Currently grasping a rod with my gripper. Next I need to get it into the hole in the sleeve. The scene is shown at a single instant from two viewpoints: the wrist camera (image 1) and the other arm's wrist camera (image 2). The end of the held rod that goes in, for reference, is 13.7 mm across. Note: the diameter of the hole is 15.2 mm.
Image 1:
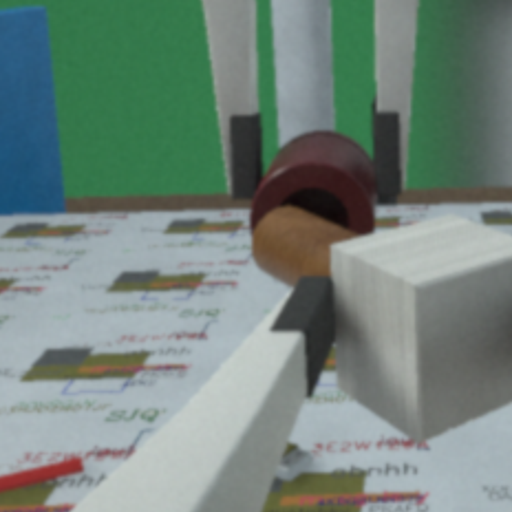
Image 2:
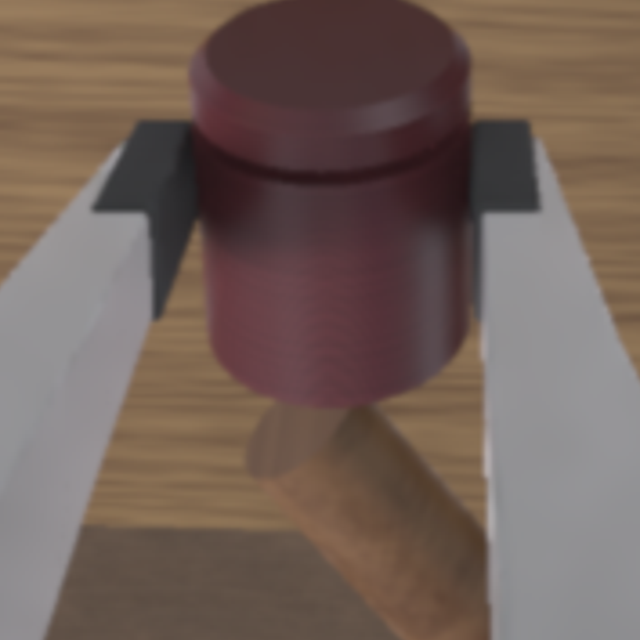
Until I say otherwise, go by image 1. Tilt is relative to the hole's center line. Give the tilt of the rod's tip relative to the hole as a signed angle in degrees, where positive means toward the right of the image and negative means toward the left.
-32°
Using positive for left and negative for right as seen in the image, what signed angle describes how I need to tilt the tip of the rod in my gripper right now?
-32°
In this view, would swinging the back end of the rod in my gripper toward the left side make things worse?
No
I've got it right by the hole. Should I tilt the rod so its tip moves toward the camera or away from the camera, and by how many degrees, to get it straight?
Tip toward the camera, 14°
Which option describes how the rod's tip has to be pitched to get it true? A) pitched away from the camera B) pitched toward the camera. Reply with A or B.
B
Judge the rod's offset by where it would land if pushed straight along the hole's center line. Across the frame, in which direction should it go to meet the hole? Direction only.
right
